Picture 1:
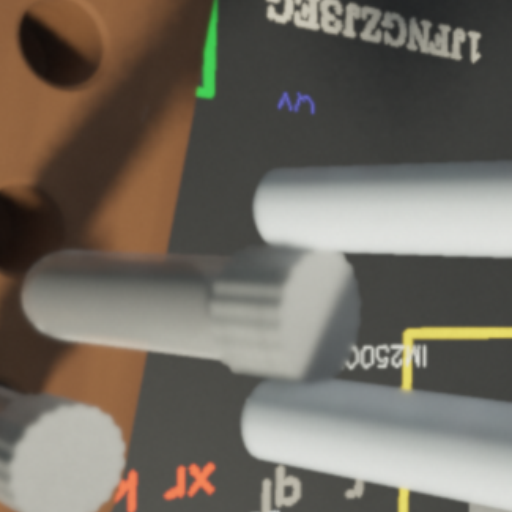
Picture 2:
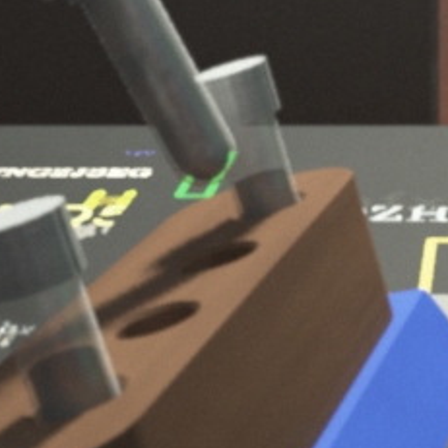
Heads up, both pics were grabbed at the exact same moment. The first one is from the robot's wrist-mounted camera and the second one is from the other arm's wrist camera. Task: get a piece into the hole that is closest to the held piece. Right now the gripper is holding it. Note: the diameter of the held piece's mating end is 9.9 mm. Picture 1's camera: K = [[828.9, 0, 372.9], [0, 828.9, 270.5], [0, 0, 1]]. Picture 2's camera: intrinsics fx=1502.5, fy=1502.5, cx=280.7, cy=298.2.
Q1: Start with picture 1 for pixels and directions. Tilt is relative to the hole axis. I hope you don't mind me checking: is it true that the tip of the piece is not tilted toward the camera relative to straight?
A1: No
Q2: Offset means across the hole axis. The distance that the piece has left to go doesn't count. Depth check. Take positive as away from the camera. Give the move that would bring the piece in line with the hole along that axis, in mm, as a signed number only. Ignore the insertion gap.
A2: +1.2
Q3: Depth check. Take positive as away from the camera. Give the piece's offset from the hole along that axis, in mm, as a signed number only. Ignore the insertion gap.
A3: -1.2
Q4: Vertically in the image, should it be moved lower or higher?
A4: Higher
